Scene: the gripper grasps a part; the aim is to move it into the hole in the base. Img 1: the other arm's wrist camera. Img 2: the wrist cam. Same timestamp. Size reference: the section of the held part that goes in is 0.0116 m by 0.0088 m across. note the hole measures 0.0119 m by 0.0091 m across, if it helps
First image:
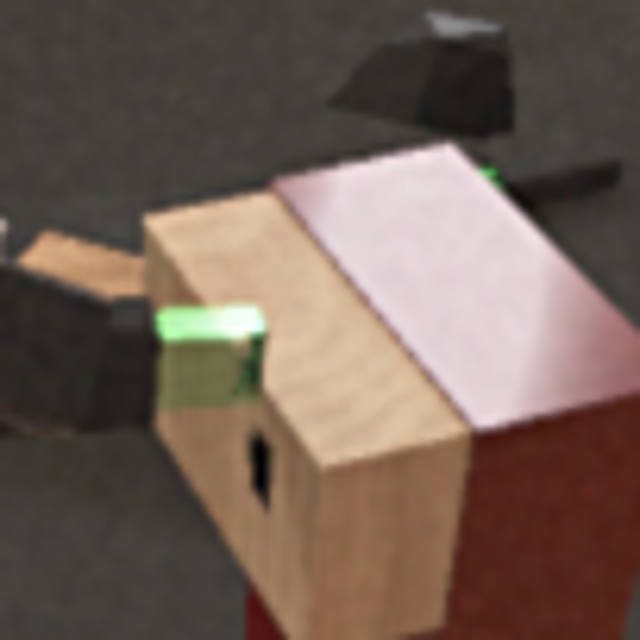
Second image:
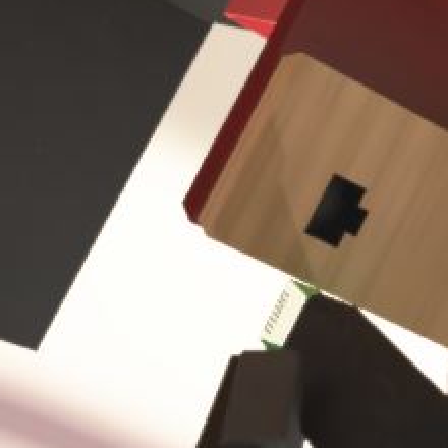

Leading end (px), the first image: (259, 356)
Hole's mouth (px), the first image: (262, 469)
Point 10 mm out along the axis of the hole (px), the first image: (198, 484)
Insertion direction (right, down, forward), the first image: [0.95, -0.24, 0.20]
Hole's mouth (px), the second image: (335, 210)
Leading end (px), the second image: (288, 313)
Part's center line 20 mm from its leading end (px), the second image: (326, 358)
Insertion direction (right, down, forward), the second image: [-0.30, -0.03, 0.95]
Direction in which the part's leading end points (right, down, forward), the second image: [-0.42, -0.16, 0.89]
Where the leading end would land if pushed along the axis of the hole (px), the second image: (287, 311)
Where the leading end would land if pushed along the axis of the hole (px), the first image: (267, 354)
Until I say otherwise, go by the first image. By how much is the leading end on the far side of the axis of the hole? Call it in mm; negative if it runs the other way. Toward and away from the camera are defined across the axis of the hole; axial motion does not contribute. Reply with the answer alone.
-11.9
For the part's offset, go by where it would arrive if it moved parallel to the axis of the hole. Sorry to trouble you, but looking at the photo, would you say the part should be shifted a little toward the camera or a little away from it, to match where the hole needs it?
away
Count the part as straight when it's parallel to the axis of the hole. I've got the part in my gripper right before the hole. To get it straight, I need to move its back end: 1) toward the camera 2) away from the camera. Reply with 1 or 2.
1
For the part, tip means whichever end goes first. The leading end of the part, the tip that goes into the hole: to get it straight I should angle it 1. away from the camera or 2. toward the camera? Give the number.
1
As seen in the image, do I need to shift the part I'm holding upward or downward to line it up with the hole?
downward
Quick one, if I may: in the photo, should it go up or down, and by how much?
Down, 15.6 mm
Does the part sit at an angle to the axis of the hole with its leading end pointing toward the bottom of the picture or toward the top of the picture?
Down
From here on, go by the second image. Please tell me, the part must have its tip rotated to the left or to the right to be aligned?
To the right.
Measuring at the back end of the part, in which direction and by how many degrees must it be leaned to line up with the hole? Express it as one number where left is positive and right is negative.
+7.7°
